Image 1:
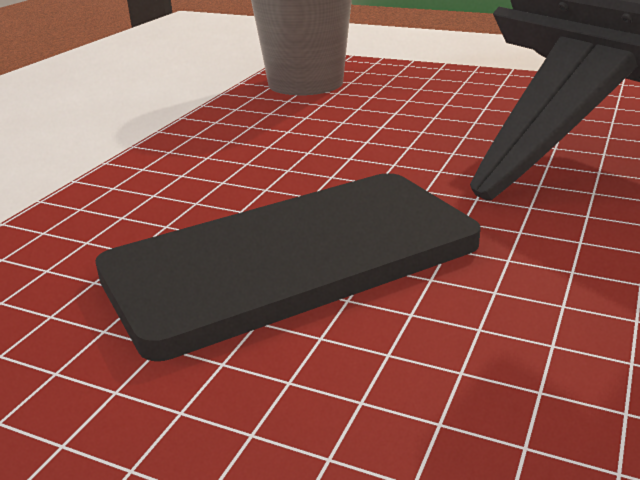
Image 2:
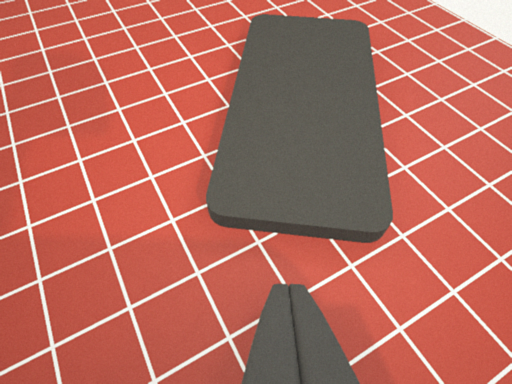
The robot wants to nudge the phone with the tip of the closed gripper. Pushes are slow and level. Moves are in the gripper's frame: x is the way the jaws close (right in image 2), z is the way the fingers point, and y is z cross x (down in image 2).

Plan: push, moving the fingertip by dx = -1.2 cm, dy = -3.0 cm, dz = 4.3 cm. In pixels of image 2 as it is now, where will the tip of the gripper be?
[255, 167]

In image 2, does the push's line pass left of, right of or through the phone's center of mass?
Left of it

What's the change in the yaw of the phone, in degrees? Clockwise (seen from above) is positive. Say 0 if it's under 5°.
8
